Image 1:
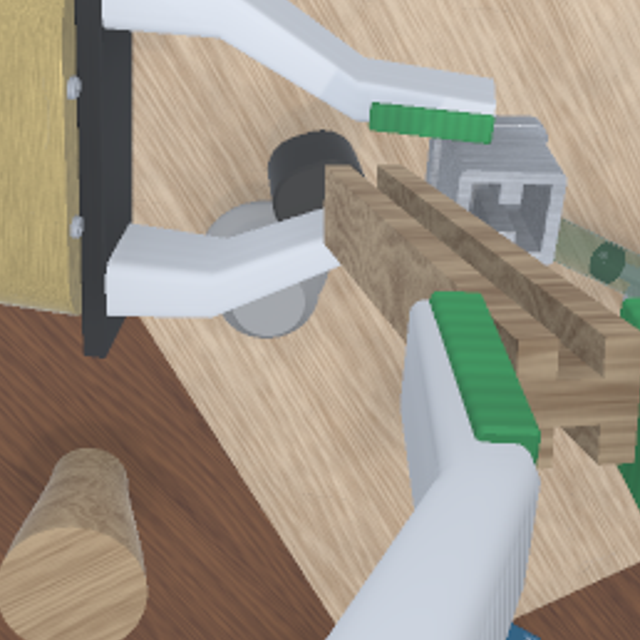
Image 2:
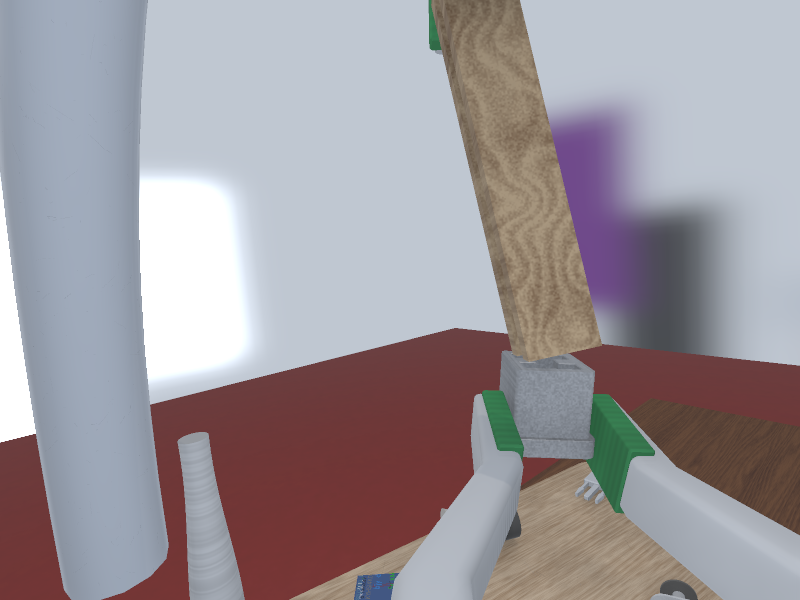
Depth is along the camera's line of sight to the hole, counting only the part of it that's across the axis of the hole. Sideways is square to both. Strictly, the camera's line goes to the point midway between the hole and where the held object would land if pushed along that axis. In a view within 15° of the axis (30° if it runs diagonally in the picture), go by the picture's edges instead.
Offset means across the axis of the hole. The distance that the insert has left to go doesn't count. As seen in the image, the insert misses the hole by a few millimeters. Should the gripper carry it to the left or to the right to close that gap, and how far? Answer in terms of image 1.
To the right, 25.4 mm
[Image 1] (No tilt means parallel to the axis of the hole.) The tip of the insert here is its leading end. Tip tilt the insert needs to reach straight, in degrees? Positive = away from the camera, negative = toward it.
-10°
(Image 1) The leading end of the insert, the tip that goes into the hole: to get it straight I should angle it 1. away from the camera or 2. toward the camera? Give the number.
2
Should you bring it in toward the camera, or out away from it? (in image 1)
Out away from it
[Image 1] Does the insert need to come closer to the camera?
No.
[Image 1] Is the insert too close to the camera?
Yes.
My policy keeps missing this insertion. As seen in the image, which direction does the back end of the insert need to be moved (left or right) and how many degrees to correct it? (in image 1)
Left, 14 degrees
